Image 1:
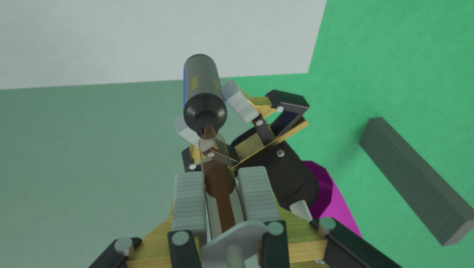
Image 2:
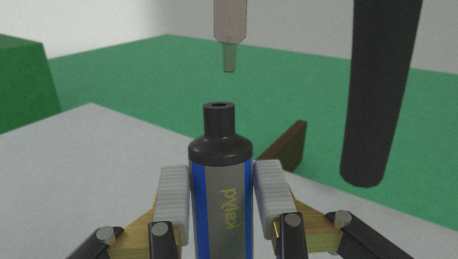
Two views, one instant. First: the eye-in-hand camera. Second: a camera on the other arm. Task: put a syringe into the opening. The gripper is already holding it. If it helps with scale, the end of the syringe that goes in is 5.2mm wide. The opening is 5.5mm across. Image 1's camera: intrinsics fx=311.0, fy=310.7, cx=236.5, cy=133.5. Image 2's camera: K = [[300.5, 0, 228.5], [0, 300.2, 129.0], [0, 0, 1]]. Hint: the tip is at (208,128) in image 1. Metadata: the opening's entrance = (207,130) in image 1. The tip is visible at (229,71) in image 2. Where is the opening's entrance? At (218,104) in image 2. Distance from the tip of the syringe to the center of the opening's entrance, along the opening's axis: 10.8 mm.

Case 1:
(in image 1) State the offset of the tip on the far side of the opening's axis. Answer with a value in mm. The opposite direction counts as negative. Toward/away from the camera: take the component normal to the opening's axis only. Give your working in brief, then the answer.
Image 1: tip at (208,128), opening at (207,130)
Image 2: tip at (229,71), opening at (218,104)
Let g be the gap along the axis, d the offset away from image 1's camera, and s the offset to the right in image 1
s ≈ 0.7 mm
In image 1 it looks -0.6 mm out along the axis: 0.53 g + 0.85 d = -0.6
In image 2 it looks 11.9 mm out along the axis: 0.98 g - 0.19 d - 0.1 s = 11.9
Solving: g = 10.8 mm, d = -7.4 mm
Final answer: -7.4
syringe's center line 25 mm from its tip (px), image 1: (215,160)
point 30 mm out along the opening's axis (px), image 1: (211,167)
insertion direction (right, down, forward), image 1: [-0.14, -0.54, 0.83]
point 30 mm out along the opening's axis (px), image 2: (215,15)
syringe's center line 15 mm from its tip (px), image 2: (229,28)
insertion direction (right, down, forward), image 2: [0.03, 0.96, 0.29]
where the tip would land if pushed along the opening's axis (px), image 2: (230,101)
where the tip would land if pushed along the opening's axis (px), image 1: (207,117)
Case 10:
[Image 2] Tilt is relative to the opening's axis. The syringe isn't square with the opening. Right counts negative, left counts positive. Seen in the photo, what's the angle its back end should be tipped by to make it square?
2°
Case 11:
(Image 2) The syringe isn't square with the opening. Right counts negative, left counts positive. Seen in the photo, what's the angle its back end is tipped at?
-2°
